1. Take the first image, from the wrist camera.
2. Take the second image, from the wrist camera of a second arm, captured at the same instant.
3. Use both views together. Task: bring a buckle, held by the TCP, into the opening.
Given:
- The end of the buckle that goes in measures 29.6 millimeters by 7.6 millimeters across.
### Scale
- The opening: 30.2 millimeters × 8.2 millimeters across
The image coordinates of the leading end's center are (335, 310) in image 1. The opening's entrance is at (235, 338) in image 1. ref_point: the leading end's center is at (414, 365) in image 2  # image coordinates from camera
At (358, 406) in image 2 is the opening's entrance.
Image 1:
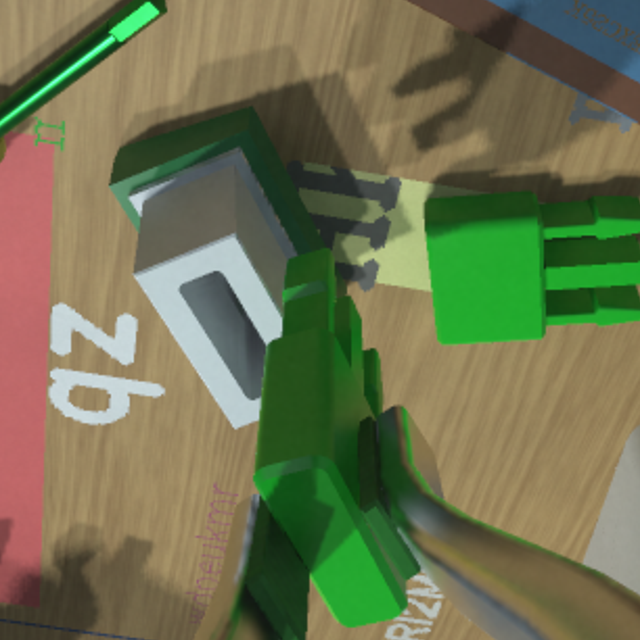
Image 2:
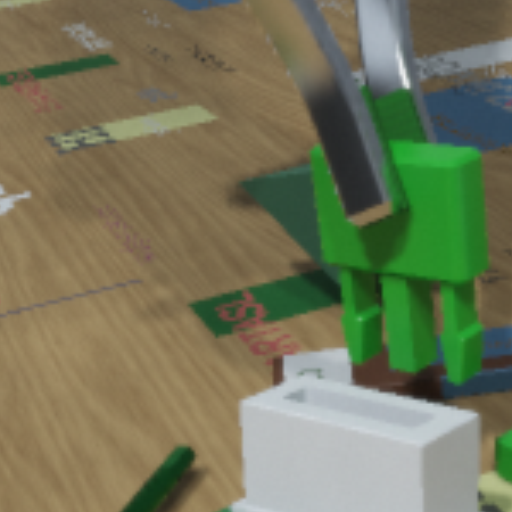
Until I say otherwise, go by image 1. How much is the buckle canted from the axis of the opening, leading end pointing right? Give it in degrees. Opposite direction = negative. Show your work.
Leading end at (335, 310)
30 mm back along its center line: (334, 465)
If it were straight, that would be at (359, 460)
The difference has a component of 25.7 px left
At about 7.1 px/mm, that's 25.7 / 7.1 = 3.6 mm
Its tail end leans asin(3.6 / 30) = 7° that way, so its leading end points right
Final answer: 7
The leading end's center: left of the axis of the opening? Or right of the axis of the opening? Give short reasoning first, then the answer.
Leading end at (335, 310), opening at (235, 338)
Gap along the axis ≈ 2.9 mm
Pushed straight in, it lands at (333, 299)
Its miss has a component of 100.8 px right
Scale that way ≈ 5.73 px/mm
Offset = 100.8 / 5.73 = 17.6 mm
Final answer: Right
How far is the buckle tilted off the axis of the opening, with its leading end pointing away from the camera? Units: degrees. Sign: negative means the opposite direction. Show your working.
If it were straight, the buckle would be seen about 43° from end-on
It's seen about 44° from end-on
Its tail end leans 44 - 43 = 1° farther from the camera, so its leading end points closer to the camera
Final answer: -1
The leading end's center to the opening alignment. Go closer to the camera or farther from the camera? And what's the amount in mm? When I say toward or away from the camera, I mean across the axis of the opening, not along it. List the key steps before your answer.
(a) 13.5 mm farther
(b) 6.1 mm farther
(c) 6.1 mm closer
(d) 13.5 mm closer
Image 1: leading end at (335, 310), opening at (235, 338)
Image 2: leading end at (414, 365), opening at (358, 406)
Let g be the gap along the axis, d the offset away from image 1's camera, and s the offset to the right in image 1
s ≈ 17.6 mm
In image 1 it looks -3.5 mm out along the axis: 0.69 g + 0.72 d - 0.06 s = -3.5
In image 2 it looks 7.7 mm out along the axis: 0.94 g - 0.28 d + 0.19 s = 7.7
Solving: g = 2.8 mm, d = -6.1 mm
Final answer: b
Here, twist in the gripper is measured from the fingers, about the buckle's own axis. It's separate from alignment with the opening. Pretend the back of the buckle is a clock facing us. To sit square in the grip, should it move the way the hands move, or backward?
It should move backward, 10°.
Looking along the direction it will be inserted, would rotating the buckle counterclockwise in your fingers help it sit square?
Yes
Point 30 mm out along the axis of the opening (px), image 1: (238, 489)
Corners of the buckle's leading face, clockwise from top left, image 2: (348, 361), (372, 348), (482, 369), (460, 384)
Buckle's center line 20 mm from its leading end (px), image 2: (404, 267)
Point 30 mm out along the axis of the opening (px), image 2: (354, 246)
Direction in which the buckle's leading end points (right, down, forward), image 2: [0.08, 0.89, 0.44]
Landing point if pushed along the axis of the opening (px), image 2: (414, 379)
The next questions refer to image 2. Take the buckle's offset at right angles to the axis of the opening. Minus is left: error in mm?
10.7 mm
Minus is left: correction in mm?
-10.7 mm
